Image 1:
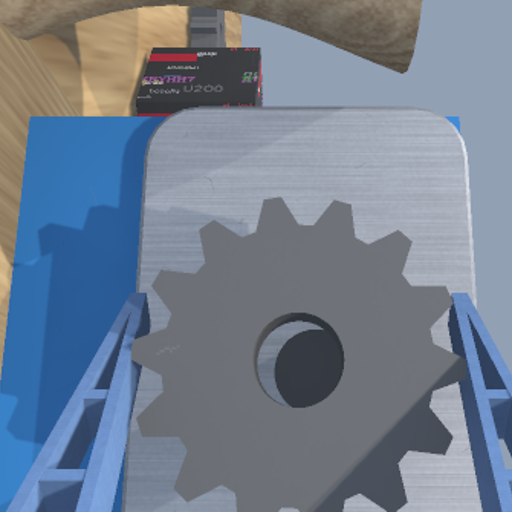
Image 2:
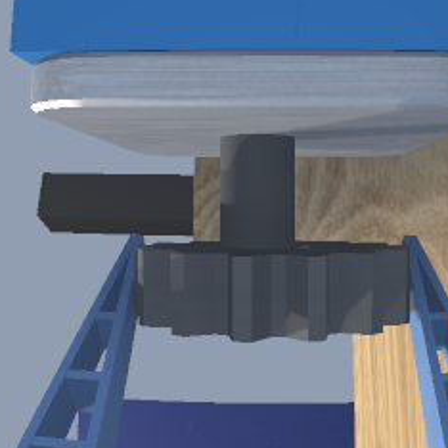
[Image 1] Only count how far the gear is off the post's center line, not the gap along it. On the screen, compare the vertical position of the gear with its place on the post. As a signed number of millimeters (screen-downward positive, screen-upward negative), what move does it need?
+1 mm

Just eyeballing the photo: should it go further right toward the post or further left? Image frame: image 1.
It should go further right.

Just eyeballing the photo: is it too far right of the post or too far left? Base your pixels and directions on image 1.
It's too far left.

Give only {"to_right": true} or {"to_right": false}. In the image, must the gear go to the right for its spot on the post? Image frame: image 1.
{"to_right": true}
